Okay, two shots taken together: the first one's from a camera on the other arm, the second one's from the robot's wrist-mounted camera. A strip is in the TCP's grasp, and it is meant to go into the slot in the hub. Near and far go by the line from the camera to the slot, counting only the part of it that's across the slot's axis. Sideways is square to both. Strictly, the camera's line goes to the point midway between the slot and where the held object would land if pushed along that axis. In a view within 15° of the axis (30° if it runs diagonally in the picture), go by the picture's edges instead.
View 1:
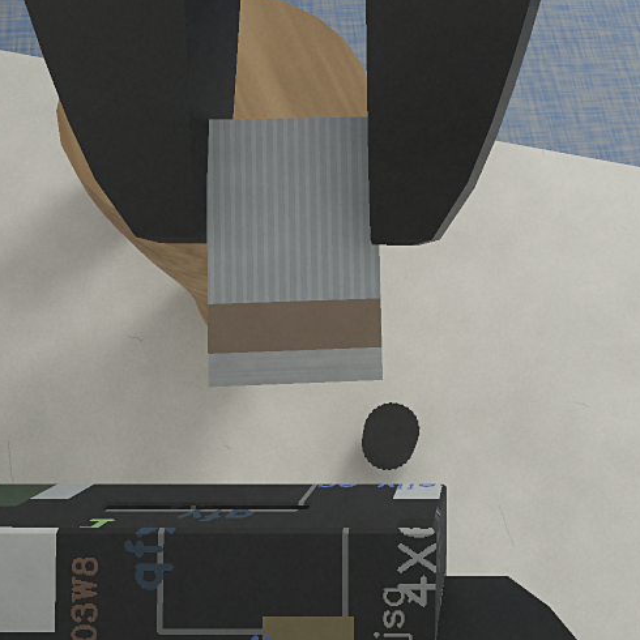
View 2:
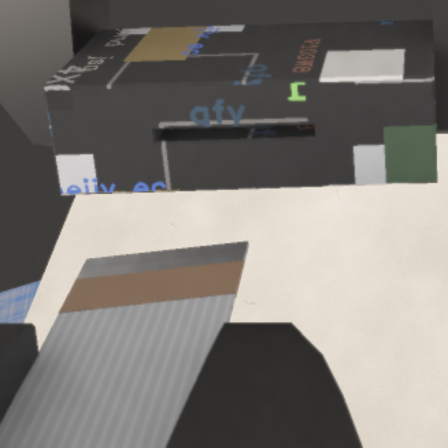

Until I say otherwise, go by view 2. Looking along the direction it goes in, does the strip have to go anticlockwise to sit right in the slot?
No
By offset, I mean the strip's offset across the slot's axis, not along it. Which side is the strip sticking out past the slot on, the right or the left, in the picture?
left
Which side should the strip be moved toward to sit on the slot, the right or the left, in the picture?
right
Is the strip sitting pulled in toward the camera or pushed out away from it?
Pushed out away from the camera, 12.8 mm.
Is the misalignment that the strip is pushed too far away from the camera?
Yes
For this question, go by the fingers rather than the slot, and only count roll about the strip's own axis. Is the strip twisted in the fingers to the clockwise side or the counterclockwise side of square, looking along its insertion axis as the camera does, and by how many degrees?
the counterclockwise side, 6 degrees
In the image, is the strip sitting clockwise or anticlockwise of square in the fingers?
anticlockwise
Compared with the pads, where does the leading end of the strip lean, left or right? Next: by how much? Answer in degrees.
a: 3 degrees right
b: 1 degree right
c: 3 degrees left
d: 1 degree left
c
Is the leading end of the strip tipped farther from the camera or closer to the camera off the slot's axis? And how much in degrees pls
Closer, 1 degree
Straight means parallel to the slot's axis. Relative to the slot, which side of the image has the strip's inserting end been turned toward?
Left
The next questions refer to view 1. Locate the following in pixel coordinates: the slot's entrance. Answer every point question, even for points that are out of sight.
(206, 505)
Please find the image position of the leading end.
(296, 383)
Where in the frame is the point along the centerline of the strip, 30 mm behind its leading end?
(292, 140)
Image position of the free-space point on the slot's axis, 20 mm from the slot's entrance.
(208, 321)
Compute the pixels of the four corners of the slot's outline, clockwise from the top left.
(100, 508), (108, 502), (310, 502), (306, 508)
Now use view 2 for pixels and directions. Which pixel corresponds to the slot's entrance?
(235, 133)
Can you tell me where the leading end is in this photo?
(168, 251)
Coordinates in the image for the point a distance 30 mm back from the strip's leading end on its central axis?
(92, 446)
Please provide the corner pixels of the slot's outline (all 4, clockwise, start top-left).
(154, 129), (314, 124), (315, 137), (155, 142)
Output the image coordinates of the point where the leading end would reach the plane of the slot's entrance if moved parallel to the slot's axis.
(191, 203)
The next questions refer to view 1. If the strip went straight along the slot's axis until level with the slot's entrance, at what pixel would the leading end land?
(295, 478)
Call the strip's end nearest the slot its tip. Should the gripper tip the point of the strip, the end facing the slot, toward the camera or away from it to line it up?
Away from it
